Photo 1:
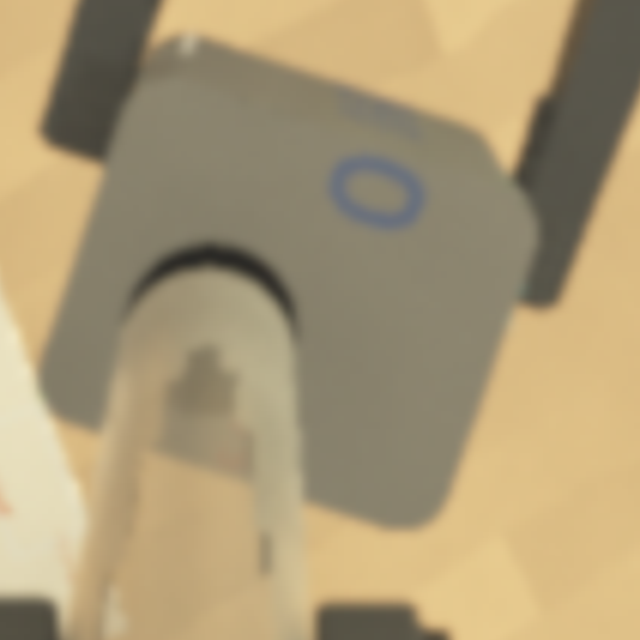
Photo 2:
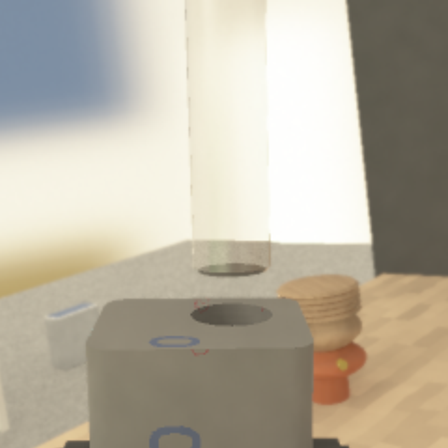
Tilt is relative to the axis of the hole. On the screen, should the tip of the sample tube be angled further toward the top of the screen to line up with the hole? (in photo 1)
No
